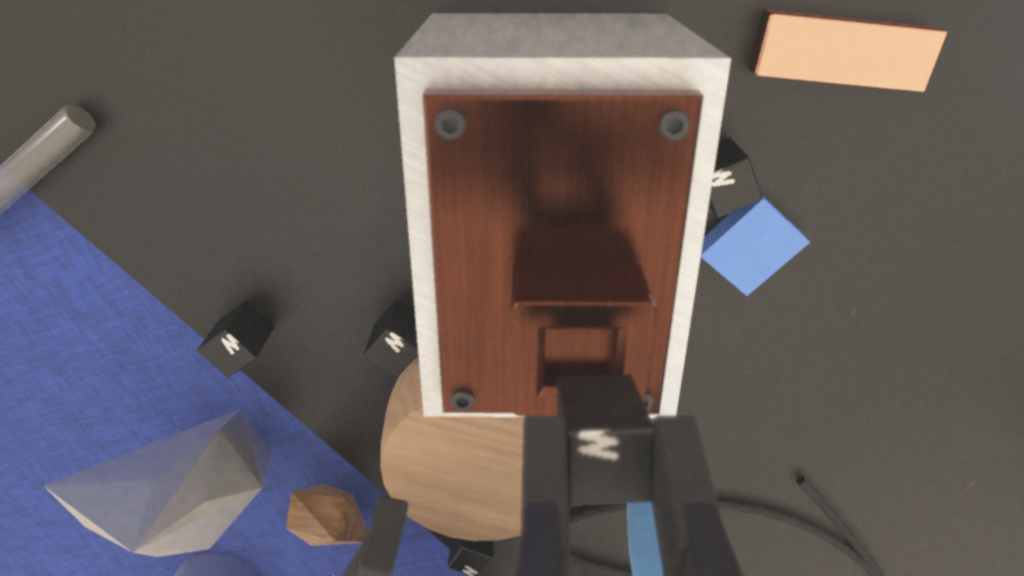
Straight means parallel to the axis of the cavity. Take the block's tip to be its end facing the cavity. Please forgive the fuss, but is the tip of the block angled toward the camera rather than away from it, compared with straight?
No
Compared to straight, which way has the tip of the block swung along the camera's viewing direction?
Away from the camera
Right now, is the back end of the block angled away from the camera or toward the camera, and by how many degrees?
Toward the camera, 10 degrees
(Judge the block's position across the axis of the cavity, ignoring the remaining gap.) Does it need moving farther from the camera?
No.
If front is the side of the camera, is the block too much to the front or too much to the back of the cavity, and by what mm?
Too much to the back, 2.0 mm.
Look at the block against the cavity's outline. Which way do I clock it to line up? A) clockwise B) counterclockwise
A
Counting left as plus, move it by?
1.2 mm
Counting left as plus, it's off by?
-1.2 mm
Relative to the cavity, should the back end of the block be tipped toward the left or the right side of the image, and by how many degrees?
Toward the left side, 4 degrees
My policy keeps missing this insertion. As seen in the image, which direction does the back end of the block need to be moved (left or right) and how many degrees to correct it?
Left, 4 degrees
